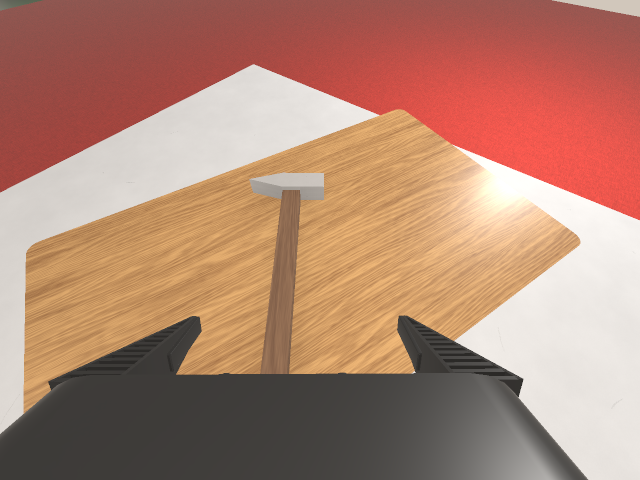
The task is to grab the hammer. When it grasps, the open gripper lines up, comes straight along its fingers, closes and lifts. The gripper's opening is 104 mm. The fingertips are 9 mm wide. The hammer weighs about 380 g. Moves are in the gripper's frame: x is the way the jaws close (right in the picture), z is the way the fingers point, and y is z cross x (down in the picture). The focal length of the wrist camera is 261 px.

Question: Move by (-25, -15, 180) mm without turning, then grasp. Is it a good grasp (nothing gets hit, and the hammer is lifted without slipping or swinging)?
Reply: Yes

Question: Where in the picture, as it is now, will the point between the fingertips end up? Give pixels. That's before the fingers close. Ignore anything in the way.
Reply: (288, 221)
